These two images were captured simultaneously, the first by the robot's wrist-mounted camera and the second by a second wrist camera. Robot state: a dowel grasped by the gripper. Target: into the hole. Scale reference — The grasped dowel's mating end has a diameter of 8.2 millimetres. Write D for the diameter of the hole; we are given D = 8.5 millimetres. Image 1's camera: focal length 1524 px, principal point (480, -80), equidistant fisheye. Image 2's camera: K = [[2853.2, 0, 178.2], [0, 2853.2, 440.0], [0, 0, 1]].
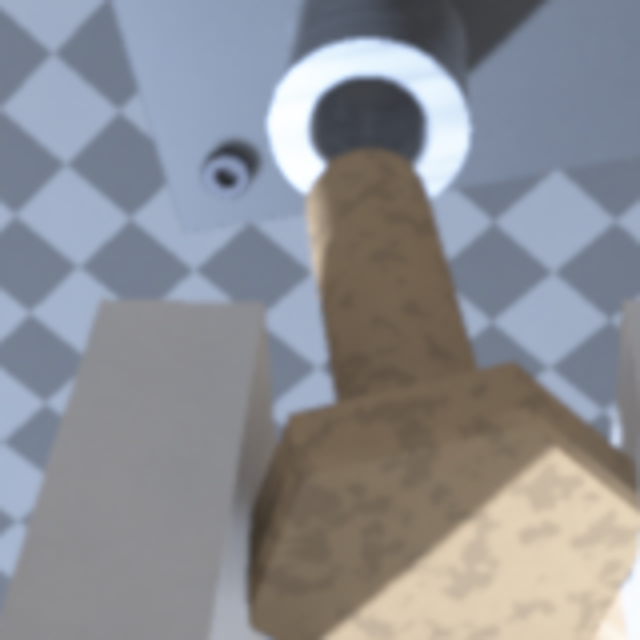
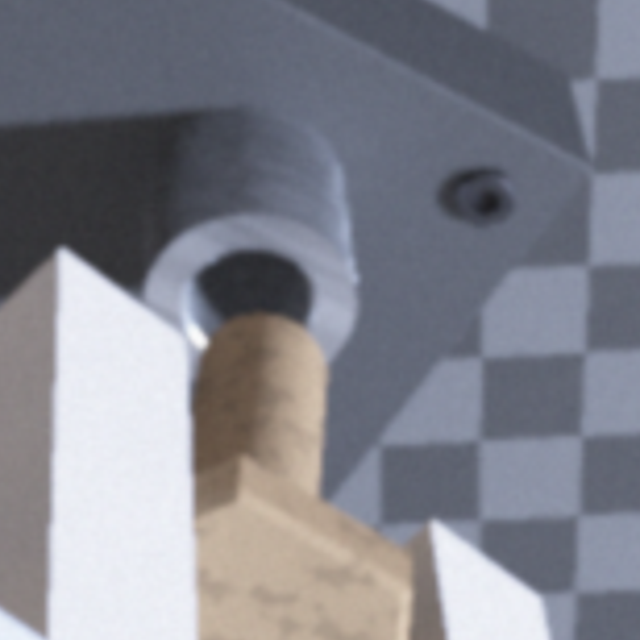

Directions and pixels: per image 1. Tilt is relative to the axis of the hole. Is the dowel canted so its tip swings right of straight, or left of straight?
Left
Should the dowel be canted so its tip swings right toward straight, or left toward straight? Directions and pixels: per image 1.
Right
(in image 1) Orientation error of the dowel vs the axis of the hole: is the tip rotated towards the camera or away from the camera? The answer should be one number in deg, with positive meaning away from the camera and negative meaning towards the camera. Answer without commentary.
-1.4
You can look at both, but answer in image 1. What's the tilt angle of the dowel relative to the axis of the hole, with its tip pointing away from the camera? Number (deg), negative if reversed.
-1.4
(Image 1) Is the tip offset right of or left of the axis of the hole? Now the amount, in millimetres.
Right, 0.2 mm
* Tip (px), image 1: (366, 202)
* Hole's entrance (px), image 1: (369, 130)
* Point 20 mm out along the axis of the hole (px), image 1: (356, 286)
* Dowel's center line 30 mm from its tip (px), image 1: (436, 517)
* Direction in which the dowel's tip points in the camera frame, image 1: [-0.18, -0.37, 0.91]
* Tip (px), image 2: (261, 372)
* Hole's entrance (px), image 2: (250, 305)
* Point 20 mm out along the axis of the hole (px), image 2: (261, 486)
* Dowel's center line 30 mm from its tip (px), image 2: (234, 622)
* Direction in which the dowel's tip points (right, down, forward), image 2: [0.07, -0.48, 0.88]
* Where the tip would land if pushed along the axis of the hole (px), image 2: (256, 296)
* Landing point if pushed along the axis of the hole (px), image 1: (371, 140)
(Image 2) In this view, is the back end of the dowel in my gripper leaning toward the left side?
Yes
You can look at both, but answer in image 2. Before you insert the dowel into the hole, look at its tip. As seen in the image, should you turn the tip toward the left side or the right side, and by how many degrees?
The left side, 4.5 degrees
